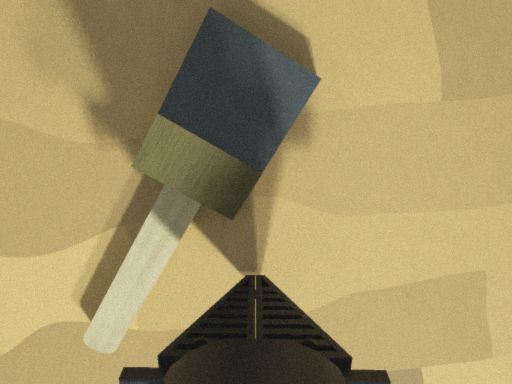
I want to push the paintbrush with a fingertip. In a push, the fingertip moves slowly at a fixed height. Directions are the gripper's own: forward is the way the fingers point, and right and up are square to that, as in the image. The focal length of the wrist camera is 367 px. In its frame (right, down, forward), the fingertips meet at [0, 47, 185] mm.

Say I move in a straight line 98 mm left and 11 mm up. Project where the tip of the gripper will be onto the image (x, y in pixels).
[57, 263]

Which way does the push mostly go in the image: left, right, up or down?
left

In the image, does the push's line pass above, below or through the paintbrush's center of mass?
Below it

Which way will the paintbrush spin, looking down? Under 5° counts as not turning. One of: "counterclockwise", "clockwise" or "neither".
clockwise
